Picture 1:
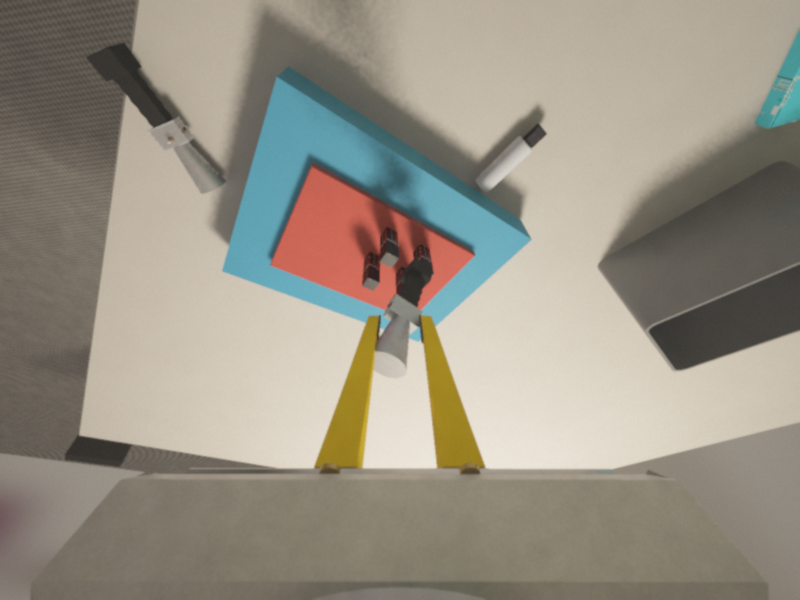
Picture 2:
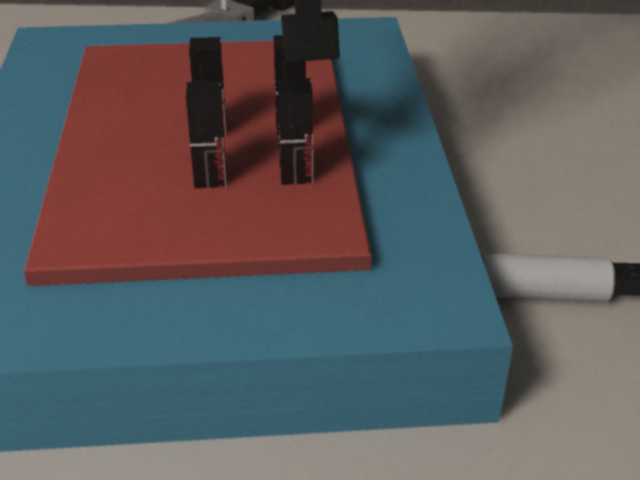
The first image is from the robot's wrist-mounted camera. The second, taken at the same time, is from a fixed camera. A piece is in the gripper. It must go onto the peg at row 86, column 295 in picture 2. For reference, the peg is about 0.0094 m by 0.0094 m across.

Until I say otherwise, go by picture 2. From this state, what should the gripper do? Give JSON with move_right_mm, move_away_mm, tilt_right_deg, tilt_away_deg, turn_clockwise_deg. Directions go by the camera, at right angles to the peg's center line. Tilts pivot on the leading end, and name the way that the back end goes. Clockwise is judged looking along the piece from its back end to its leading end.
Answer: {"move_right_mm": -4.7, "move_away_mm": -9.9, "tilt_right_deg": 4, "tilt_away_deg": -16, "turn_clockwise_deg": 0}
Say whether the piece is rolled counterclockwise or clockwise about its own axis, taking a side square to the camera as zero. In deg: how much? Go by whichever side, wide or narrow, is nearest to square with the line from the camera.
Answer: 3.0° counterclockwise
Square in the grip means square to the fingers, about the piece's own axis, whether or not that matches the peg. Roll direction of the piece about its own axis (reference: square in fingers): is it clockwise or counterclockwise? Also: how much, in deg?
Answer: 32.7° clockwise
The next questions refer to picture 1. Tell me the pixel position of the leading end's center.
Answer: [418, 270]
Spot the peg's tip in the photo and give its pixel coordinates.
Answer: [424, 276]
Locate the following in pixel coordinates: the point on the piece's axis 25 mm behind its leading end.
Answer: [410, 293]
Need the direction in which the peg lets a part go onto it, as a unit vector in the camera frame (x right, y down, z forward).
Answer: [-0.03, -0.72, 0.69]
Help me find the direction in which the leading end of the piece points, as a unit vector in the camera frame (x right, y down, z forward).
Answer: [0.23, -0.63, 0.74]
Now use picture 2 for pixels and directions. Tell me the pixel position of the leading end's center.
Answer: [311, 56]
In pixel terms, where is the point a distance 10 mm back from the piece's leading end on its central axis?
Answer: [308, 20]
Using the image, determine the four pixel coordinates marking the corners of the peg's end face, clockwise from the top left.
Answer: [277, 78], [310, 77], [313, 93], [279, 94]
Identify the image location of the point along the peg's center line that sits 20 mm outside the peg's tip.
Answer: [294, 19]
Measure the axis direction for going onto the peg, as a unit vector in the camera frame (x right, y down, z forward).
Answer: [-0.01, 0.79, 0.61]
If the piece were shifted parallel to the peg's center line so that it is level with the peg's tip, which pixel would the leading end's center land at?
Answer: [311, 69]
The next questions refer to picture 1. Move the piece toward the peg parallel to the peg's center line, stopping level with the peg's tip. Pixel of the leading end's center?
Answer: [417, 266]
